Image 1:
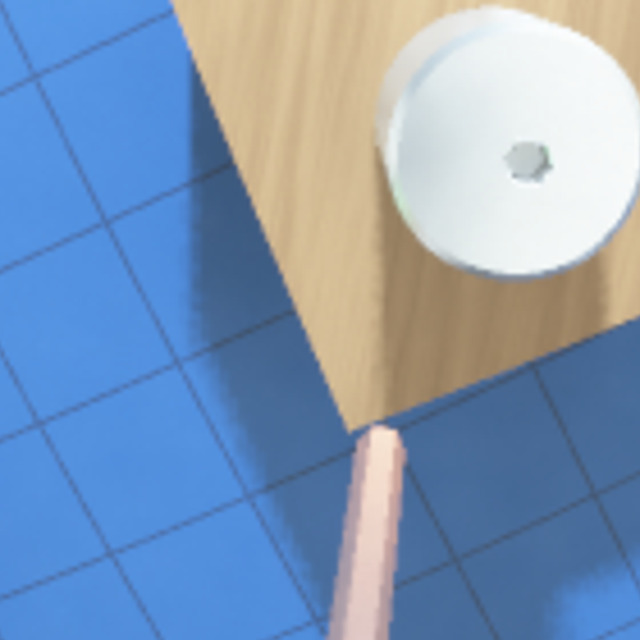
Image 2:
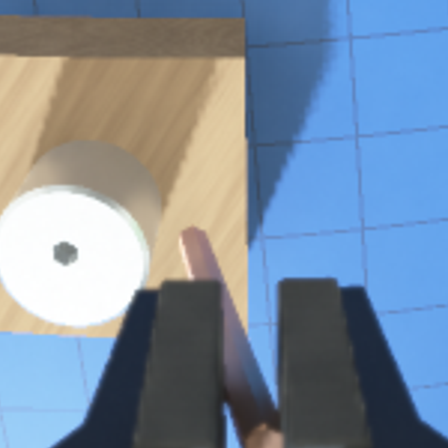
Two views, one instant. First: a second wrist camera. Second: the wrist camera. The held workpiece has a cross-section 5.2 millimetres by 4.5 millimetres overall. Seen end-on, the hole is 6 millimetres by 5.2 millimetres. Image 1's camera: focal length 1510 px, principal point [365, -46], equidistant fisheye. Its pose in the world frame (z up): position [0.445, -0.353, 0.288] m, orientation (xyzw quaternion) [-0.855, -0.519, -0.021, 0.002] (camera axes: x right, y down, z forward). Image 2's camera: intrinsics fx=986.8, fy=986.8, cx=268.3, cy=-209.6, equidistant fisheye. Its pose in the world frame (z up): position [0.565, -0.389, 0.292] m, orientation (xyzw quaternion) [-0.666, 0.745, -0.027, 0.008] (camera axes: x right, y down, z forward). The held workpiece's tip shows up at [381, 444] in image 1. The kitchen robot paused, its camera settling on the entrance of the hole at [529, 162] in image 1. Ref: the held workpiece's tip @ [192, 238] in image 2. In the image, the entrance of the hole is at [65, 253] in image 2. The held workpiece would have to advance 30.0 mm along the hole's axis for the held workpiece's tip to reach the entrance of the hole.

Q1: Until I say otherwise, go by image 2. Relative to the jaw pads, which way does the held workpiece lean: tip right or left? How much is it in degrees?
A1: 8° left

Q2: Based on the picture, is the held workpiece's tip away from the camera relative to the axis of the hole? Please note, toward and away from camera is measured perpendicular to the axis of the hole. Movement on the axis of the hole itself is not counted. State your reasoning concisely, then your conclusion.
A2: Image 2: tip at [192, 238], hole at [65, 253]
Image 1: tip at [381, 444], hole at [529, 162]
Let g be the gap along the axis, d the offset away from image 2's camera, and s the offset to the right in image 2
s ≈ 22.0 mm
In image 2 it looks -11.1 mm out along the axis: 0.44 g + 0.89 d - 0.11 s = -11.1
In image 1 it looks 11.7 mm out along the axis: 0.21 g - 0.76 d - 0.61 s = 11.7
Solving: g = 30.2 mm, d = -24.7 mm
=> No

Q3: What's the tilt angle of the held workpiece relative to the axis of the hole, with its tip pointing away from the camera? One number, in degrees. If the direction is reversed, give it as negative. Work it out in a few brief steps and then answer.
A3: Tip at [192, 238]
50 mm back along its center line: [231, 353]
If it were straight, that would be at [173, 387]
The difference has a component of 45.2 px toward the camera
At about 6.63 px/mm, that's 45.2 / 6.63 = 6.8 mm
Its tail end leans asin(6.8 / 50) = 8° that way, so its tip points away from the camera
=> 8

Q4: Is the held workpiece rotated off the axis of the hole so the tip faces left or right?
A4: Left
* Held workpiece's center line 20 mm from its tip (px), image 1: [369, 539]
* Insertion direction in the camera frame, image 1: [-0.04, -0.02, 1.00]
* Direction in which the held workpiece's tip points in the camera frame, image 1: [0.06, -0.16, 0.98]
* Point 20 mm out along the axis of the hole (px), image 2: [47, 295]
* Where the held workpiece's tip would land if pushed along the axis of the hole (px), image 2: [200, 181]
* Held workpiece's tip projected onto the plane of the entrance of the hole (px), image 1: [369, 366]

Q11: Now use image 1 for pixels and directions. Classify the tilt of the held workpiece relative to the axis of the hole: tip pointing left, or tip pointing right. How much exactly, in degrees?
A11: 6° right

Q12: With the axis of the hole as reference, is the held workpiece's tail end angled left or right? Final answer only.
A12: Left

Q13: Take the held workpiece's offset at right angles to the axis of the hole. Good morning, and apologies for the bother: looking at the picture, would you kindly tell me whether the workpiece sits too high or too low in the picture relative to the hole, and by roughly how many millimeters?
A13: Too low, by 26.2 mm

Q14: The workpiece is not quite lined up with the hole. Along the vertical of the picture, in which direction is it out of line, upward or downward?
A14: Downward

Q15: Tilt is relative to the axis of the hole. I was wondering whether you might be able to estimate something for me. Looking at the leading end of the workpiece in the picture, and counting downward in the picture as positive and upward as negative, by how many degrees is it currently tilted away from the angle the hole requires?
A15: -8°

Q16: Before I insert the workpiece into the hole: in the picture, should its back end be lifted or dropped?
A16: Lifted
